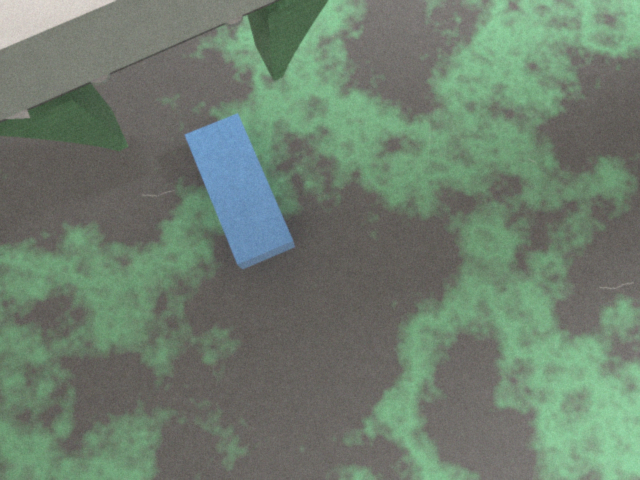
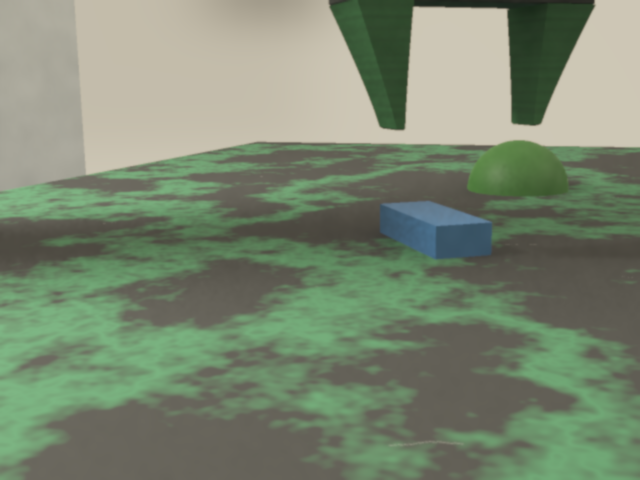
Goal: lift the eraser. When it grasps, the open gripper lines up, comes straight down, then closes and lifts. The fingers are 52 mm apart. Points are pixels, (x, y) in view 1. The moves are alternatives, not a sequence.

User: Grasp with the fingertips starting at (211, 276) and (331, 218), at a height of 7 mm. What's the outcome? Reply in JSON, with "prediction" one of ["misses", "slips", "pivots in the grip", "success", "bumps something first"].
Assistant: {"prediction": "success"}

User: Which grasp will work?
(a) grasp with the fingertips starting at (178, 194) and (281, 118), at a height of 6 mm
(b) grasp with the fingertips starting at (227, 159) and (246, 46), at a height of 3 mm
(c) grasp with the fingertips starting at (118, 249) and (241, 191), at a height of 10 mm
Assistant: (a)

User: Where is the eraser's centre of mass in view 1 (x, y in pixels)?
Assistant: (240, 191)

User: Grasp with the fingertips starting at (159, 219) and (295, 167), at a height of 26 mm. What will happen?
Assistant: The fingers miss it, and close on air.

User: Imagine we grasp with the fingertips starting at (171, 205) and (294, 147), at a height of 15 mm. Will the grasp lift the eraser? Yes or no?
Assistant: No

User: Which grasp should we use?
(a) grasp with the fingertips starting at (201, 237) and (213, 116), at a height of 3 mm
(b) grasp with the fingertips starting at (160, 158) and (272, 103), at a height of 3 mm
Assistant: (b)

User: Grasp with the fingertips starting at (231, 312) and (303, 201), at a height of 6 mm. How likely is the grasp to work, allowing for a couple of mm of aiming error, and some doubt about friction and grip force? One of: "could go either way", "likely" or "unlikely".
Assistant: could go either way
